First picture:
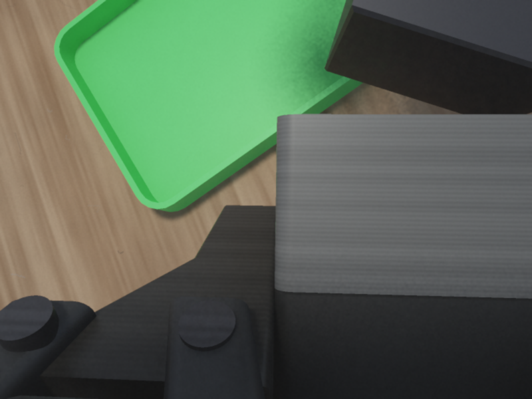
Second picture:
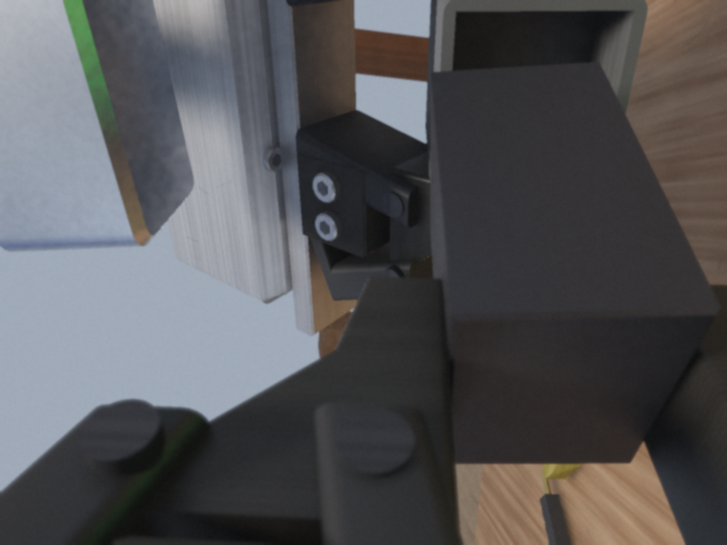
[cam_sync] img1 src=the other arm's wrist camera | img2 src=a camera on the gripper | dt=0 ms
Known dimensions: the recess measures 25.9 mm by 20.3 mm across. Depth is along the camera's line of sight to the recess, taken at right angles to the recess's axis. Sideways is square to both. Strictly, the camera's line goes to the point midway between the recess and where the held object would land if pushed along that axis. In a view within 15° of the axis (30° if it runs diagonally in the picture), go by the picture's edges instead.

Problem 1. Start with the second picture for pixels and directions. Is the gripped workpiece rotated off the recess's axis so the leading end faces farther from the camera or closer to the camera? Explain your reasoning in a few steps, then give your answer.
Leading end at [503, 155]
30 mm back along its center line: [547, 360]
If it were straight, that would be at [557, 282]
The difference has a component of 77.5 px farther from the camera
At about 9.99 px/mm, that's 77.5 / 9.99 = 7.8 mm
Its tail end leans asin(7.8 / 30) = 15° that way, so its leading end points closer to the camera
Final answer: Closer
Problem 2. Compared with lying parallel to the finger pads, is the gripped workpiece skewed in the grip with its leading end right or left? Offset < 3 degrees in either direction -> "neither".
neither
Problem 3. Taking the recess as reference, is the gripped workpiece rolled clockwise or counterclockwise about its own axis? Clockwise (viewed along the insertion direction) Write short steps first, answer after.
Across its leading end, its midline runs from [430, 158] to [578, 151]
Matched to the recess, that would run from [430, 155] to [577, 155]
So it's rolled about 3° counterclockwise
Final answer: Counterclockwise
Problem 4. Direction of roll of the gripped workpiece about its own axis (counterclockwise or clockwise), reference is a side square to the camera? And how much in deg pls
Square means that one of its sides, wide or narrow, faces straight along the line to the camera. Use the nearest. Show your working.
Across its leading end, its midline runs from [430, 158] to [578, 151]
Square to the camera, that would run from [432, 173] to [579, 135]
So it's rolled about 15° clockwise
Final answer: 15 degrees clockwise
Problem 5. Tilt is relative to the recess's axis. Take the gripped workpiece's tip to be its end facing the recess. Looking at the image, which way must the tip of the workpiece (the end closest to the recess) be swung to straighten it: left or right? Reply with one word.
left
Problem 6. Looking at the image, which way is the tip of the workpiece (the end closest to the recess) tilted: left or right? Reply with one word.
right
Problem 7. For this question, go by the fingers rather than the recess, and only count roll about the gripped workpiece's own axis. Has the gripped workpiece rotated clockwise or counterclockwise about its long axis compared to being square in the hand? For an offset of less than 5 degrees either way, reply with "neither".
neither
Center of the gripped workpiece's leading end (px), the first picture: [437, 78]
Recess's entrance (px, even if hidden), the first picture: [403, 133]
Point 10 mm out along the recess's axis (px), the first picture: [404, 47]
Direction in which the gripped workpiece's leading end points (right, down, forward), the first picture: [-0.30, 0.95, 0.01]
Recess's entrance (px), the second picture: [529, 122]
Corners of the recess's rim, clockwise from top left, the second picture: [455, 11], [634, 10], [592, 216], [443, 214]
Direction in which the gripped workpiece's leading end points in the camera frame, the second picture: [0.04, -0.74, 0.68]
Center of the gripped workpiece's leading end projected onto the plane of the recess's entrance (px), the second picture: [497, 141]
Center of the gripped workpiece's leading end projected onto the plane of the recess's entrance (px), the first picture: [436, 128]
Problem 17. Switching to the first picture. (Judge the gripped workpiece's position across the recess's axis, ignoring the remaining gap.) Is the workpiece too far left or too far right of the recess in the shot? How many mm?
Right, 3.5 mm
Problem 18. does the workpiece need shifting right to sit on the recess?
no
